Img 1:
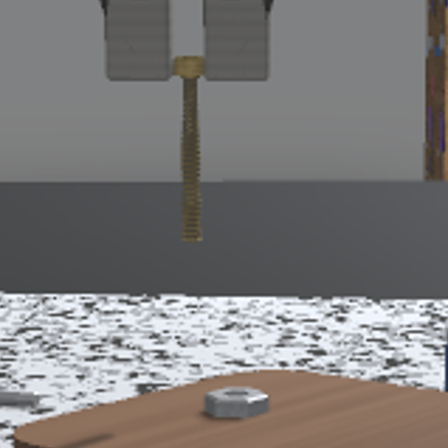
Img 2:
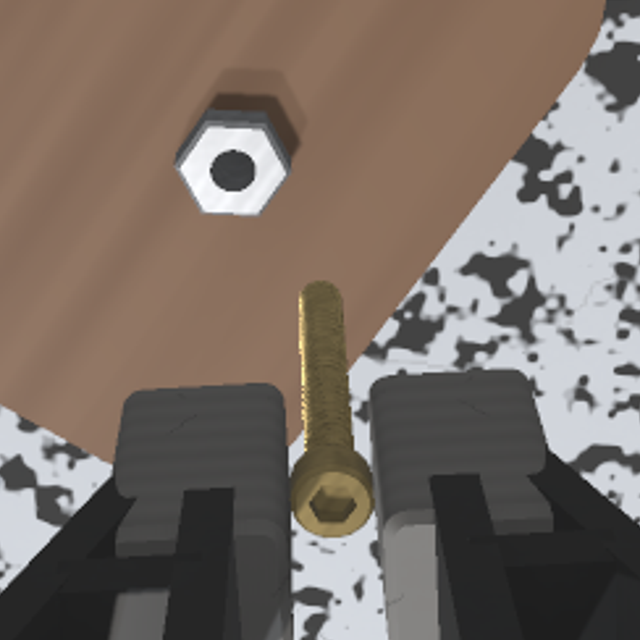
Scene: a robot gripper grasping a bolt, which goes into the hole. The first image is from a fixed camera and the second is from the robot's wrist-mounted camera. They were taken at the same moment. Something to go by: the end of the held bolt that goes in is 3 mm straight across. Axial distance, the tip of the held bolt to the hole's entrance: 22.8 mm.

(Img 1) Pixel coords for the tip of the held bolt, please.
[191, 240]
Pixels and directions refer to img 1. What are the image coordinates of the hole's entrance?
[236, 393]
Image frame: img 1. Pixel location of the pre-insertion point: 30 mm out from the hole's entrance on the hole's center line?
[234, 190]
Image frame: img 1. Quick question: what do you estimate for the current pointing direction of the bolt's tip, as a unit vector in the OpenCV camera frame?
[0.00, 0.96, 0.28]
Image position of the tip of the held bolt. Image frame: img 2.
[320, 298]
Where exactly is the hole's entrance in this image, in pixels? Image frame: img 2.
[233, 171]
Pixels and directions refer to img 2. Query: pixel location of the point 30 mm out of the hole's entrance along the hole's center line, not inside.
[229, 356]
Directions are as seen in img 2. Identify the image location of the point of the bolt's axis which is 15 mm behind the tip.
[326, 405]
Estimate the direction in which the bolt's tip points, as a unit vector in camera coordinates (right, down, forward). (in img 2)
[-0.02, -0.31, 0.95]
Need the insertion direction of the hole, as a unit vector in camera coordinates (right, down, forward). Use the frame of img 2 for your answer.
[-0.03, -0.36, 0.93]
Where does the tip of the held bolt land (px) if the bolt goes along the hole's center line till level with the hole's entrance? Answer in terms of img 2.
[309, 166]
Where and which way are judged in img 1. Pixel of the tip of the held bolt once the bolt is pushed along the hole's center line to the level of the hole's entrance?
[194, 393]
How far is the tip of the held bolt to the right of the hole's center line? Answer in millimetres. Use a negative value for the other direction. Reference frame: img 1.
-6.2
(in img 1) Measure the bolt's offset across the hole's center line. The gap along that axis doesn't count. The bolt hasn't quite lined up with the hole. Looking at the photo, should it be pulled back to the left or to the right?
It should be pulled back to the right.
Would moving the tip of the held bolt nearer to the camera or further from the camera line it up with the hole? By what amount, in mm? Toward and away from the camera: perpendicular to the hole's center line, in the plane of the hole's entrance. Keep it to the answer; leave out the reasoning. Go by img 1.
0.4 mm nearer
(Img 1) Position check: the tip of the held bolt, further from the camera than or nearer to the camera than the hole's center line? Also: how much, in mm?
0.4 mm further
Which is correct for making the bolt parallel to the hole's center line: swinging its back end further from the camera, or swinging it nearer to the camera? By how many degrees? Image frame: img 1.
3° further
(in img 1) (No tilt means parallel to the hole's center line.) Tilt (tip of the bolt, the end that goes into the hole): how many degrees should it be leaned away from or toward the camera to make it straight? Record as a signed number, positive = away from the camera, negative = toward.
-3°
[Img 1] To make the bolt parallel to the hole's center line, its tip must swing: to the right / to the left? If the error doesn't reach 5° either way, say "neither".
neither
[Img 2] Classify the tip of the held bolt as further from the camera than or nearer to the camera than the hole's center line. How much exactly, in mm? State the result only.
0.2 mm nearer
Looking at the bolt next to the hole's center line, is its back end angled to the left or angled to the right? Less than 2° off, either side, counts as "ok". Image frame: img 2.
ok
